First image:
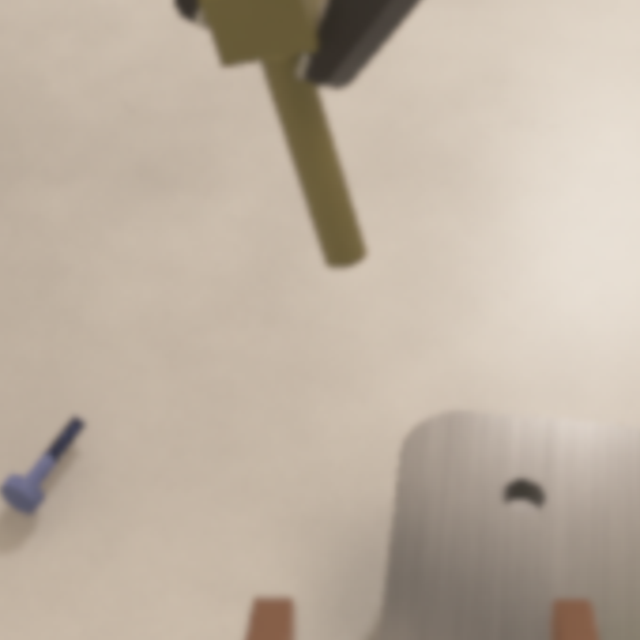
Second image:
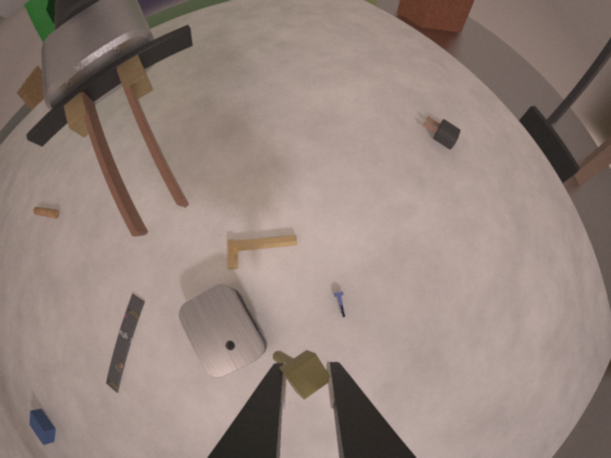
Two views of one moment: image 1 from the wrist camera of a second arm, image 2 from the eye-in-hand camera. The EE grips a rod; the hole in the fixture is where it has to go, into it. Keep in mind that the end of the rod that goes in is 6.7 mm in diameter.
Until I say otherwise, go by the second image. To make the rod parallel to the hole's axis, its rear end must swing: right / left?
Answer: Left

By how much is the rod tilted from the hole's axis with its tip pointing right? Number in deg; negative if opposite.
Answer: -20

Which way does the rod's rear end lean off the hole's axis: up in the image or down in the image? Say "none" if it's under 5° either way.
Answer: none

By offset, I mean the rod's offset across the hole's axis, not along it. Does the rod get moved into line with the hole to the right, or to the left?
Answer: left

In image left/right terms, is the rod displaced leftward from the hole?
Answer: No
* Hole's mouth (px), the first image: (523, 495)
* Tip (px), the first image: (346, 257)
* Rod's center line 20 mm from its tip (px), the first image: (308, 134)
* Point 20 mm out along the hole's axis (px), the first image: (536, 411)
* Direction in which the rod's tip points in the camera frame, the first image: [0.21, 0.74, 0.63]
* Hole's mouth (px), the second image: (230, 345)
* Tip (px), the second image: (278, 356)
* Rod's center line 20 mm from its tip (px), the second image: (290, 364)
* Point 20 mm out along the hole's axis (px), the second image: (220, 348)
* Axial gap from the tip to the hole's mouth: 29.2 mm
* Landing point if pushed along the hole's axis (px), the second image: (283, 349)
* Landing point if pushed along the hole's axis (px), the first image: (347, 389)

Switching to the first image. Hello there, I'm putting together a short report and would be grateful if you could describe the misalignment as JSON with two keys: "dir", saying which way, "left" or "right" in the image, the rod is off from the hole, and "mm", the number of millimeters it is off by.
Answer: {"dir": "left", "mm": 29.1}

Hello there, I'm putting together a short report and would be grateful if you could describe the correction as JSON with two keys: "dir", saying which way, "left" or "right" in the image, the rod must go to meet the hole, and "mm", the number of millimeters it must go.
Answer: {"dir": "right", "mm": 29.1}

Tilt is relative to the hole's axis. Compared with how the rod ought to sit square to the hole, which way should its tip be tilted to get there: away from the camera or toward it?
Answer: Away from the camera
